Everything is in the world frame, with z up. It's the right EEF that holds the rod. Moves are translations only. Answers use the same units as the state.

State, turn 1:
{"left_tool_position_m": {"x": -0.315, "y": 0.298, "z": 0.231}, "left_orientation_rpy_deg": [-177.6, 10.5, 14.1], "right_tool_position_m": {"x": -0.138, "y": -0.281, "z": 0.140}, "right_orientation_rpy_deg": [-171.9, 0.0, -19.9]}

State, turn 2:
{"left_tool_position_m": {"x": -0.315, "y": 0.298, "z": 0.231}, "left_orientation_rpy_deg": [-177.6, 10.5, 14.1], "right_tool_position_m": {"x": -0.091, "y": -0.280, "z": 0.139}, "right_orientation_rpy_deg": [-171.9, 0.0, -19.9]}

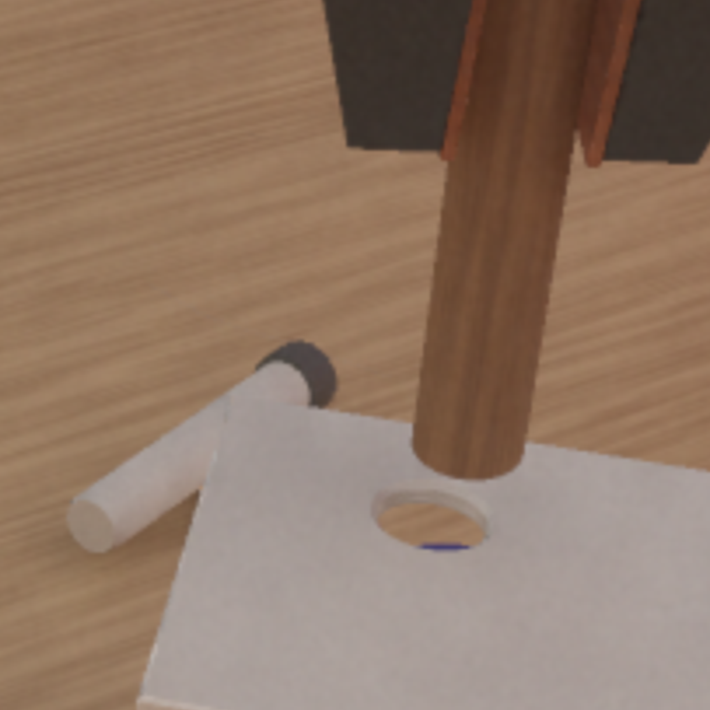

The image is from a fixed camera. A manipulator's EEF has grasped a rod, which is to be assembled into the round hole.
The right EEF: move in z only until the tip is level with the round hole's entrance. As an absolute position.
{"x": -0.091, "y": -0.280, "z": 0.132}
